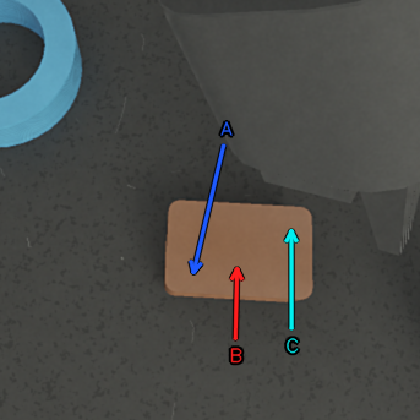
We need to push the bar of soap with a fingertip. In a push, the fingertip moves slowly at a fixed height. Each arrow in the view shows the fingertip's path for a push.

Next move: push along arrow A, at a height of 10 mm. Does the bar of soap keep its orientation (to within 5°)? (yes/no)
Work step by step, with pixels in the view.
The push goes from (223, 145) to (193, 272).
In the view, it goes mostly down.
The center of mass is at (235, 252).
The push's line passes left of the center of mass.
Pushing down, left of the center of mass, turns it counterclockwise.
Answer: no
